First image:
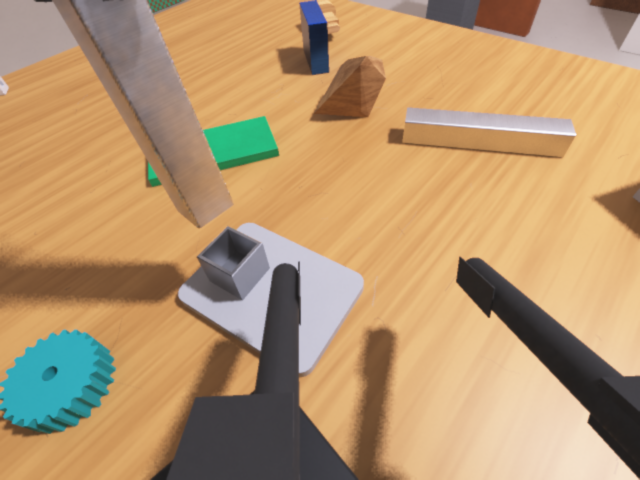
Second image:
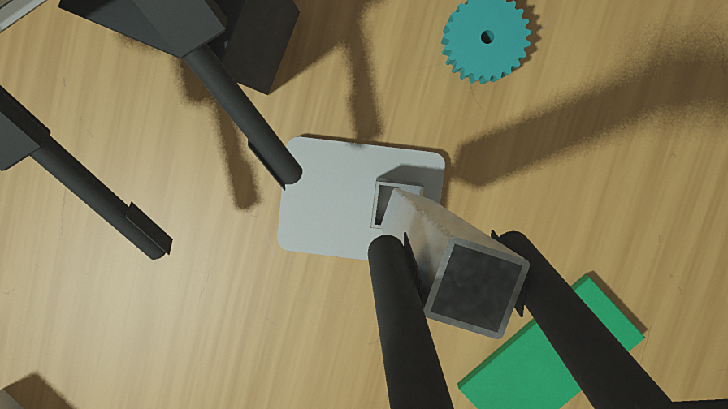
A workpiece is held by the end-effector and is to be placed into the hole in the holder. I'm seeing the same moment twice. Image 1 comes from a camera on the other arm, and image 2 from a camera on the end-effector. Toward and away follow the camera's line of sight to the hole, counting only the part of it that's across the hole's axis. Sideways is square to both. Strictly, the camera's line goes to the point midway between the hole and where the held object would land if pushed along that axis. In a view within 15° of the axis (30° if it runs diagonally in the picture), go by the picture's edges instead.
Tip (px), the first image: [205, 207]
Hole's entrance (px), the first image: [229, 249]
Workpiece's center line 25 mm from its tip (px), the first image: [183, 163]
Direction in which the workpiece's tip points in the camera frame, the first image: [0.14, 0.66, 0.74]
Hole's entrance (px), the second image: [397, 207]
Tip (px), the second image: [407, 214]
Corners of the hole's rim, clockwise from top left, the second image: [379, 184], [419, 189], [414, 229], [374, 224]
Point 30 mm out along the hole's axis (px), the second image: [398, 215]
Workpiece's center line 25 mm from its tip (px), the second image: [416, 224]
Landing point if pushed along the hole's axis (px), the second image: [404, 206]
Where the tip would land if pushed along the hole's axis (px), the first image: [223, 247]

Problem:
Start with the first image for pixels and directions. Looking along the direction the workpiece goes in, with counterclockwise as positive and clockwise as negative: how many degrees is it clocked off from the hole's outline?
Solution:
-12.0°

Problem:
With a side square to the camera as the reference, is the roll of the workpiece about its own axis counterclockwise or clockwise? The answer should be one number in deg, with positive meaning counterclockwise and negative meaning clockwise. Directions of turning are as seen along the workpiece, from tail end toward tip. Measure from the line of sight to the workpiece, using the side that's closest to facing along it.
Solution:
16.3

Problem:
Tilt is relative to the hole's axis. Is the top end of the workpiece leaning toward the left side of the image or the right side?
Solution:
Left side

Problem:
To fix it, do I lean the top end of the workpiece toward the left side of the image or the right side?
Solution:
Right side

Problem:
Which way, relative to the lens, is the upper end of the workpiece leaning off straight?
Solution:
Away from the lens

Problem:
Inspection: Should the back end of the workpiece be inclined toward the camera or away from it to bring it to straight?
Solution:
The back end should be inclined 4.7° toward the camera.

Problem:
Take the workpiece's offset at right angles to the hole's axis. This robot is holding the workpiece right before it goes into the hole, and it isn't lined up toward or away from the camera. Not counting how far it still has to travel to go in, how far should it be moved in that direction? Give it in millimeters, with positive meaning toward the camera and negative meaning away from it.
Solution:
+3 mm

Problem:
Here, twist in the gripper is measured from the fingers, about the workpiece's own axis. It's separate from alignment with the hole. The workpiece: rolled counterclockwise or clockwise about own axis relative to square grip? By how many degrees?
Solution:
19.8 deg clockwise
